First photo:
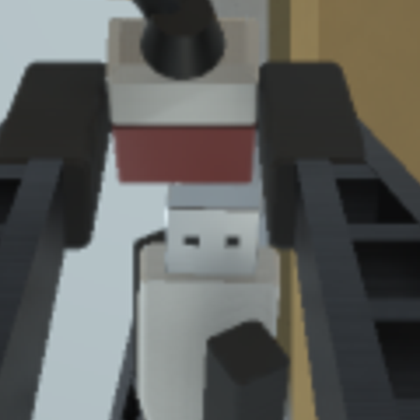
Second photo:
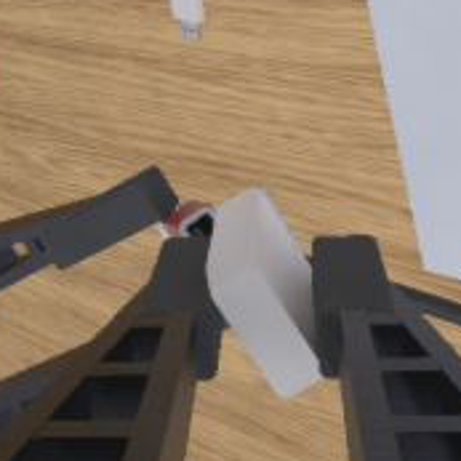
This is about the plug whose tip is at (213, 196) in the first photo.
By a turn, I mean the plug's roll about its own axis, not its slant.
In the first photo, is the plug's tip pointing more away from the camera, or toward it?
Toward

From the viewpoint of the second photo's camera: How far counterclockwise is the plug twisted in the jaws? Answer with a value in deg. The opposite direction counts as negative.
30.9

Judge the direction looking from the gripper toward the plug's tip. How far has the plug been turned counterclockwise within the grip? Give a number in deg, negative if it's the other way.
30.9

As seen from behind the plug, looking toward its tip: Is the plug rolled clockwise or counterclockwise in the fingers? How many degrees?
30.9° counterclockwise
